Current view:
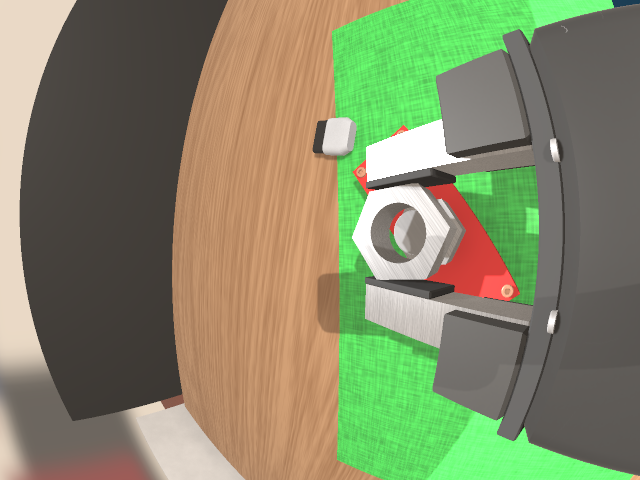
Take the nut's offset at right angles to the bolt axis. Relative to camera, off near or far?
Near
